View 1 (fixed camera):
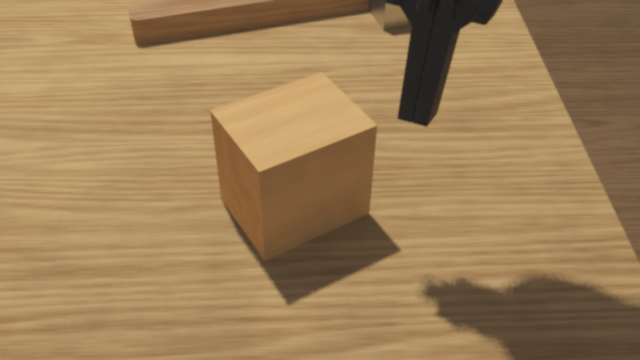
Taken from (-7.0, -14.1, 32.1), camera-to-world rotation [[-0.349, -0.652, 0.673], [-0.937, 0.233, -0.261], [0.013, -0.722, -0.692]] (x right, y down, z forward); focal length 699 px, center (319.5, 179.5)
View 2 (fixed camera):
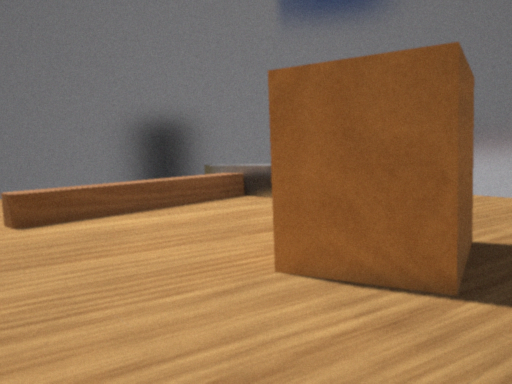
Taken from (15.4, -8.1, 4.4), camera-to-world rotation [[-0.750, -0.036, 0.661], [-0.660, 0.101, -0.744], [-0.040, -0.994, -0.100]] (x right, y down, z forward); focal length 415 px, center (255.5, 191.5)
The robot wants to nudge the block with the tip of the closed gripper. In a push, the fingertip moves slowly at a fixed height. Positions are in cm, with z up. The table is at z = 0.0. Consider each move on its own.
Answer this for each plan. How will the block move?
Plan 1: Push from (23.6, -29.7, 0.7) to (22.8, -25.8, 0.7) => It slides along with almost no turn.
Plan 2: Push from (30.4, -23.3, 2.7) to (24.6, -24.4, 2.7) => It slides, and turns clockwise by about 15° (seen from above).
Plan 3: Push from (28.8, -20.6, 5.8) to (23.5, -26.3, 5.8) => It slides, and turns clockwise by about 35° (seen from above).
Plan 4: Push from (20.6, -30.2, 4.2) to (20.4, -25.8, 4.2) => It slides, and turns clockwise by about 25° (seen from above).
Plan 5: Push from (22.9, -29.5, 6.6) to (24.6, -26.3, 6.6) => It slides, and turns counterclockwise by about 20° (seen from above).
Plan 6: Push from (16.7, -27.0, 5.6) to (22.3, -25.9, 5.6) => It slides, and turns counterclockwise by about 40° (seen from above).
